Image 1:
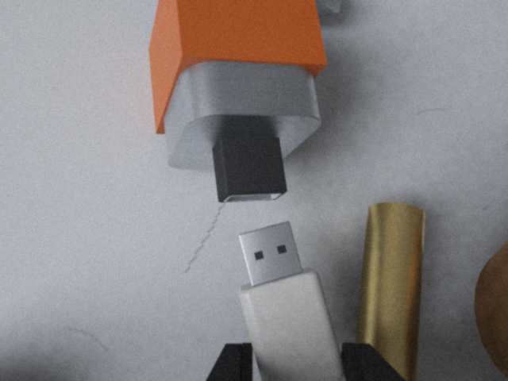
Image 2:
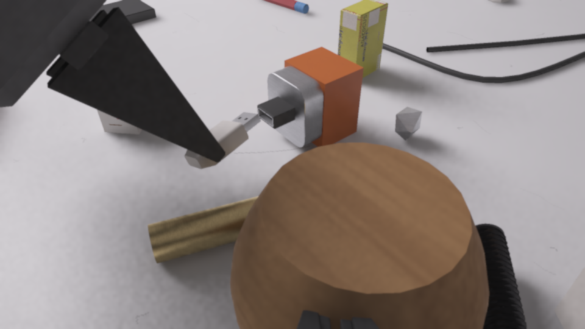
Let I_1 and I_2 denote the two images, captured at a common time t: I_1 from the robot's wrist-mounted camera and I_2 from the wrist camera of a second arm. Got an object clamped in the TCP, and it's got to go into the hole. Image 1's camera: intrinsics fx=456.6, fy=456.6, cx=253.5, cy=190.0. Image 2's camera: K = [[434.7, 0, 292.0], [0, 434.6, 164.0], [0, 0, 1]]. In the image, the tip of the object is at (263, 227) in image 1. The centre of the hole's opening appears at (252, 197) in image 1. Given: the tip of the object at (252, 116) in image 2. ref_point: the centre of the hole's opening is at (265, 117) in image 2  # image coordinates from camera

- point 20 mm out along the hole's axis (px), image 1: (264, 281)
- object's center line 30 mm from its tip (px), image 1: (297, 356)
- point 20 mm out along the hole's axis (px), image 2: (233, 131)
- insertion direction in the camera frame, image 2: [0.78, -0.41, 0.47]
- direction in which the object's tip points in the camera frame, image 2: [0.64, -0.59, 0.49]
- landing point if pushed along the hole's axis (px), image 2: (265, 110)
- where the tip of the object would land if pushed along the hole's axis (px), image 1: (258, 193)
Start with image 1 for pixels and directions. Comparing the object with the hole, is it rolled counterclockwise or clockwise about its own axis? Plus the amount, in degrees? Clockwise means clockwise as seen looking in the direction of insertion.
counterclockwise, 18.4°
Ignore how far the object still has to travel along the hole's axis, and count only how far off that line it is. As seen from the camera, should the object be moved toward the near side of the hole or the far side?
far
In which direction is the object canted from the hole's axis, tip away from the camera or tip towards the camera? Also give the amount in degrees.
towards, 10.8°
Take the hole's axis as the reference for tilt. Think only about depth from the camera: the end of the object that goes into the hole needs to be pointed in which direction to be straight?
Away from the camera
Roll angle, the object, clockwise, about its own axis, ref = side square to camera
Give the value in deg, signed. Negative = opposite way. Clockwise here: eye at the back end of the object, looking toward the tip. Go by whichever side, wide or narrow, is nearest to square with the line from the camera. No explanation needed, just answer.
+3.5
